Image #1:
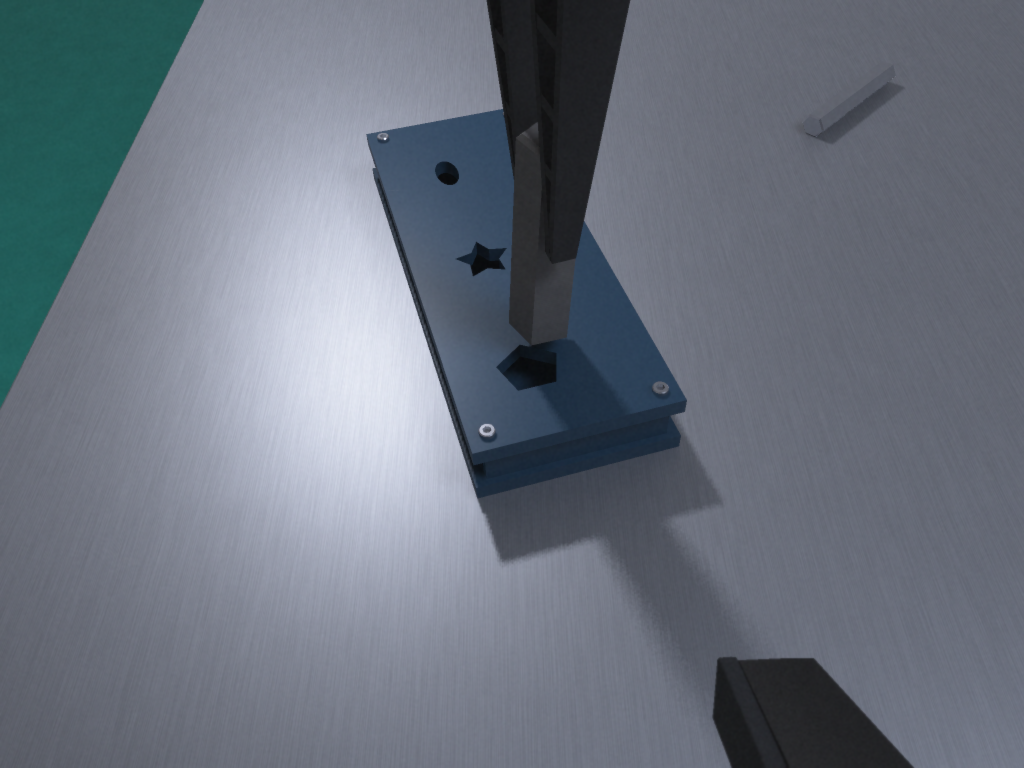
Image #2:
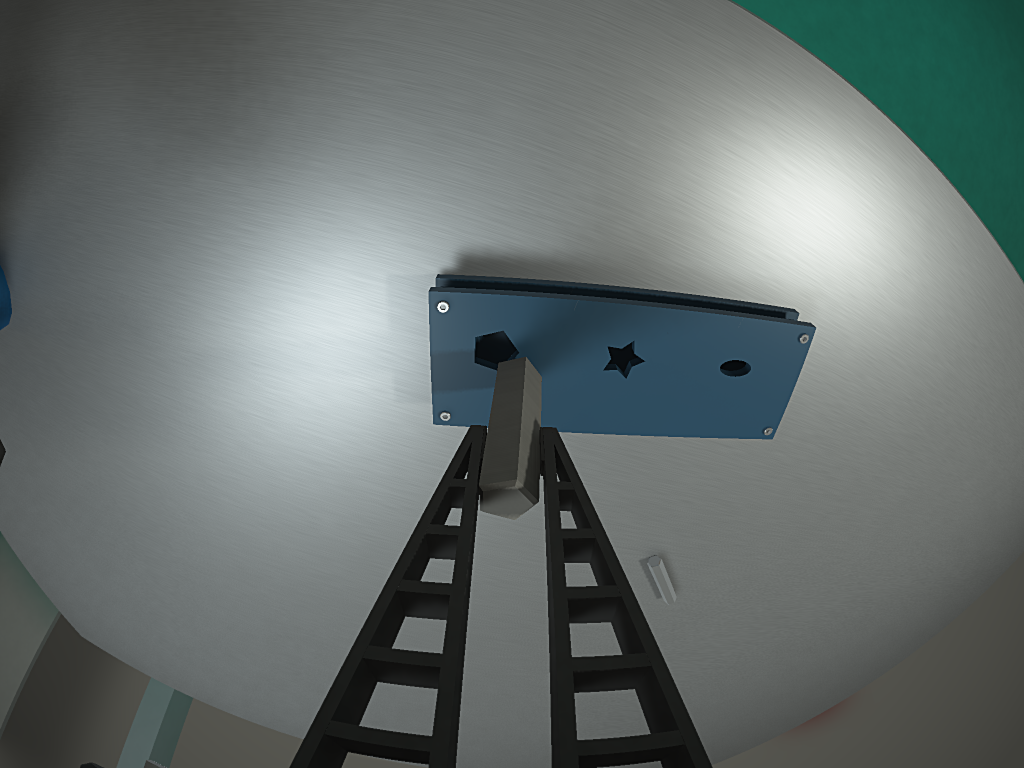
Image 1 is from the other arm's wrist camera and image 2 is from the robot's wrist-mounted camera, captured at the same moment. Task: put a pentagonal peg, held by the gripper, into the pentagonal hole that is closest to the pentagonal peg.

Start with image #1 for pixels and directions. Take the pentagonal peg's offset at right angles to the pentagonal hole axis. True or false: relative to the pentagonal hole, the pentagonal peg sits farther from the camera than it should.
True
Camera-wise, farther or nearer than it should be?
Farther
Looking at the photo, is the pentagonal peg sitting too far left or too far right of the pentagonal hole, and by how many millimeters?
Too far right, 3.3 mm
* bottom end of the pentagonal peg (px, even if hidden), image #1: [540, 326]
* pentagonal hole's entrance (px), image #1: [529, 367]
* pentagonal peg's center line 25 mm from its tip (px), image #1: [545, 259]
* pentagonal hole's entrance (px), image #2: [494, 351]
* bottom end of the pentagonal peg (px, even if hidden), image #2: [518, 373]
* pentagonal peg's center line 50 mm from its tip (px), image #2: [509, 469]
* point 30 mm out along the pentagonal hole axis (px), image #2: [489, 394]
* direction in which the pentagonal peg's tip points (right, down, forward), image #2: [0.06, -0.57, 0.82]
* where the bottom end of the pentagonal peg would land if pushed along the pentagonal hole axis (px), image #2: [518, 366]
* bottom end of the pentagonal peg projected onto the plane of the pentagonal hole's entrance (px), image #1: [540, 340]
